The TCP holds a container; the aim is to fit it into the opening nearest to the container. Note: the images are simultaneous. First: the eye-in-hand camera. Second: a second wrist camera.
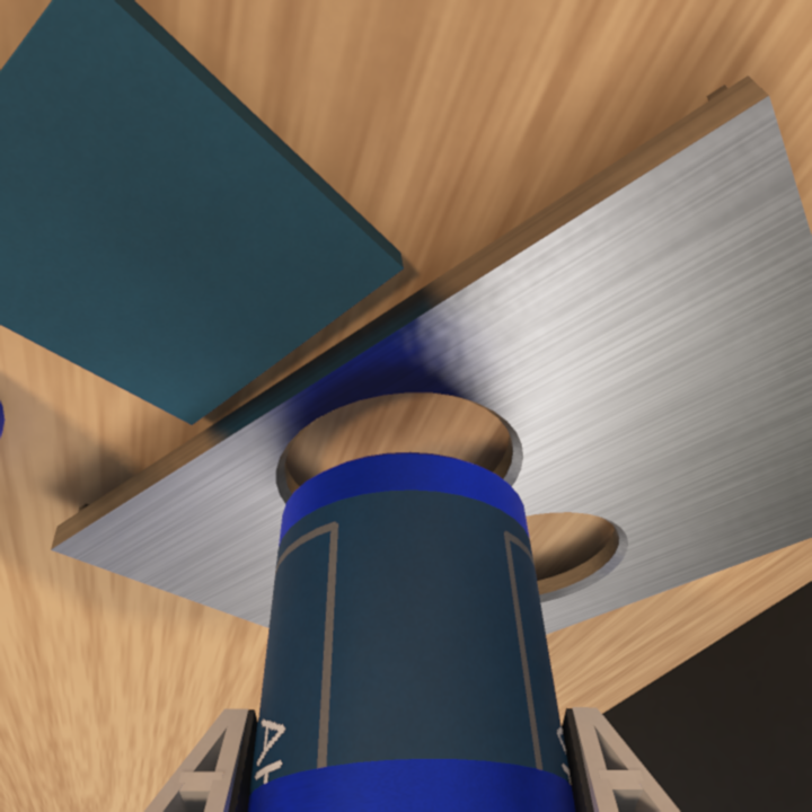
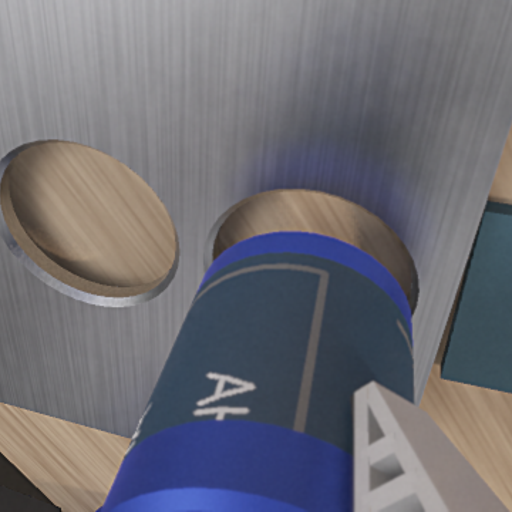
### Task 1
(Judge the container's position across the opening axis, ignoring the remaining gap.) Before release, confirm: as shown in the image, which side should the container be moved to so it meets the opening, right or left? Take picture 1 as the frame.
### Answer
Right
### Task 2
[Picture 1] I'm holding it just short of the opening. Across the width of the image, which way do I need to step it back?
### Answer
To the right.
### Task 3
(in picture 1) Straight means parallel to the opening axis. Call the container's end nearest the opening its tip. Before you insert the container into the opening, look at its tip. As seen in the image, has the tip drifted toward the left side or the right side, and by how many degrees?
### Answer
The right side, 5 degrees
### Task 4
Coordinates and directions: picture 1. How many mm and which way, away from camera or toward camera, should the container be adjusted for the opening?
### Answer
1.3 mm away from the camera.
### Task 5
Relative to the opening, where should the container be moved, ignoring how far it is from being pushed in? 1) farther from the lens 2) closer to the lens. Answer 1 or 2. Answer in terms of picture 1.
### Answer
1
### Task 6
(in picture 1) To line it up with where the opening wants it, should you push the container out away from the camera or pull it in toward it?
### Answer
Push out
